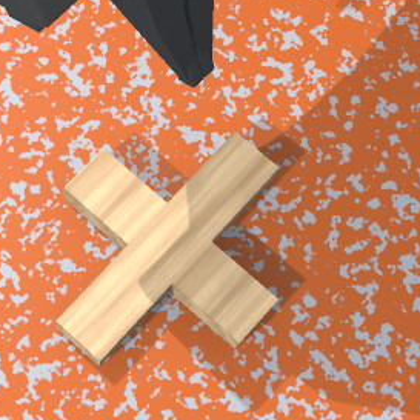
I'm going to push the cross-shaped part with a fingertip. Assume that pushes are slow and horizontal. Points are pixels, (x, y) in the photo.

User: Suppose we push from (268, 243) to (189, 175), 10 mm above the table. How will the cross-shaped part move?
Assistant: It slides, and turns counterclockwise by about 30° (seen from above).
